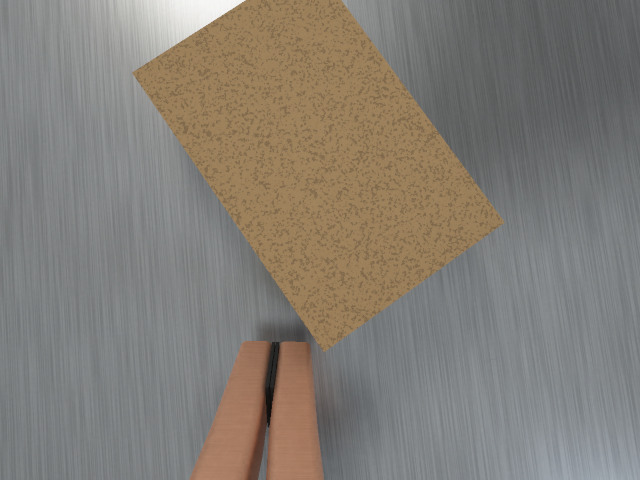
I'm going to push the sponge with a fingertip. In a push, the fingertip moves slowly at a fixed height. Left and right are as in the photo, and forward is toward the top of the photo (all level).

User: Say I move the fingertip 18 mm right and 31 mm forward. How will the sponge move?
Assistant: It slides, and turns counterclockwise by about 25° (seen from above).

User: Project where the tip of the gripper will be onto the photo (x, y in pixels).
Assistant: [339, 255]

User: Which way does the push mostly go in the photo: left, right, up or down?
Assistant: up

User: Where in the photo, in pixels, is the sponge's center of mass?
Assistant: [316, 160]
